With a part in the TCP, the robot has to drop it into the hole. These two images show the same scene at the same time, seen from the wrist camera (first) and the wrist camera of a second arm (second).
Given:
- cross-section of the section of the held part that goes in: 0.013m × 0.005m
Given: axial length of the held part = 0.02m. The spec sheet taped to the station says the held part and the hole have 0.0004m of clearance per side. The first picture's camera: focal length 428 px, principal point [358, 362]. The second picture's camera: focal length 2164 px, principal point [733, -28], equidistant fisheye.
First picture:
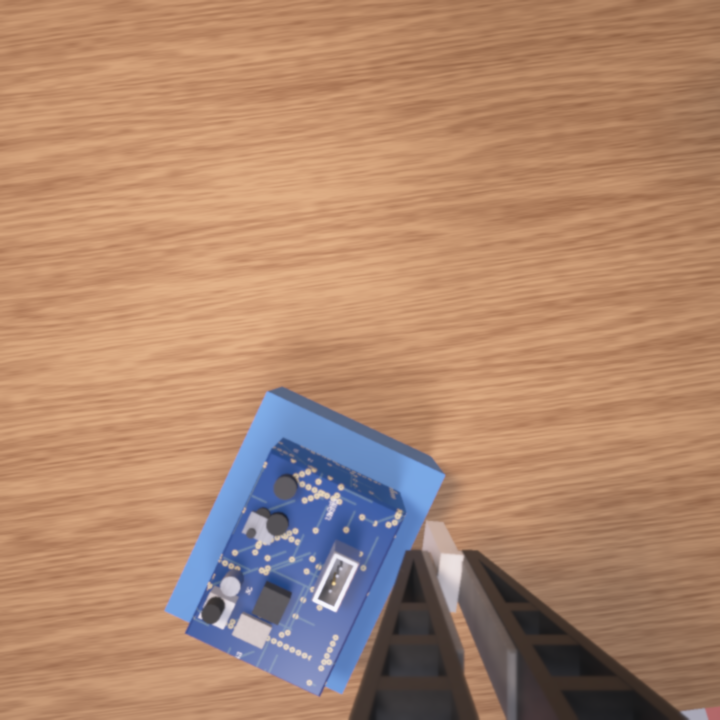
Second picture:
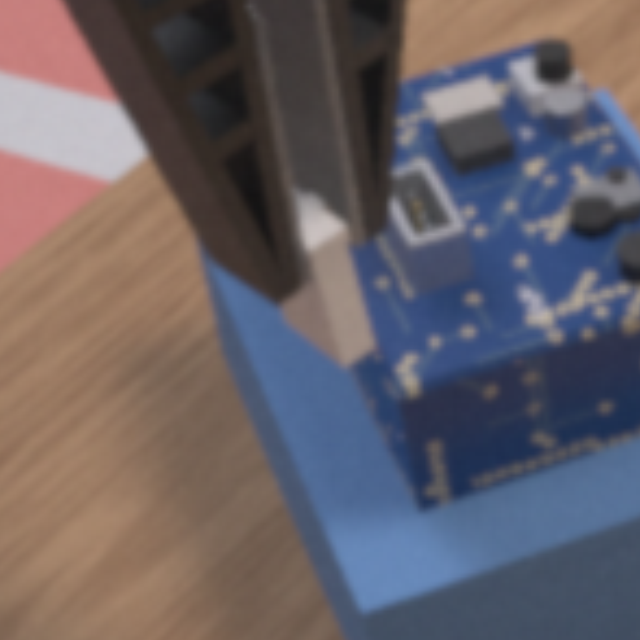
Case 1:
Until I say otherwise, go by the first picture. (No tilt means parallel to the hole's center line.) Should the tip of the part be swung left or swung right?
It should be swung right.
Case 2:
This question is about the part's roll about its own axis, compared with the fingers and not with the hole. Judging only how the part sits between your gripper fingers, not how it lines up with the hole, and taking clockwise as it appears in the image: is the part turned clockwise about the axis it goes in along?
Yes
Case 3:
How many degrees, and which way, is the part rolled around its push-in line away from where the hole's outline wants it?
18.7° counterclockwise.
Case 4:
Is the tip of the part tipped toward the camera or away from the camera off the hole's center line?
toward
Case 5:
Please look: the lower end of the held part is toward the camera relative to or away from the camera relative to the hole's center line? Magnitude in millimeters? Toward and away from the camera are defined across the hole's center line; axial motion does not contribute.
10.1 mm toward
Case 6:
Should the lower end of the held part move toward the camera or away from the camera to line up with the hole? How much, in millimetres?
10.1 mm away
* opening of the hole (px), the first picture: [335, 582]
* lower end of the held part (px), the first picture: [431, 542]
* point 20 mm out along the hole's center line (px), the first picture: [330, 623]
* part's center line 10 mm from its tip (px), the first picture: [439, 561]
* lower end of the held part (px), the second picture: [330, 336]
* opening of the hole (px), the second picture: [418, 201]
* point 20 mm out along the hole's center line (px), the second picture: [401, 83]
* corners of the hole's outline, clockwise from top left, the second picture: [383, 178], [422, 166], [455, 224], [415, 237]
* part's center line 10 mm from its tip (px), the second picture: [312, 275]
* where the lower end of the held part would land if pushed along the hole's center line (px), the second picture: [334, 355]
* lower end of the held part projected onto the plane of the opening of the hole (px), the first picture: [429, 537]
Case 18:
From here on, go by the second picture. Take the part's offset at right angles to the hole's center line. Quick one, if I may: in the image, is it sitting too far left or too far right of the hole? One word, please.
left
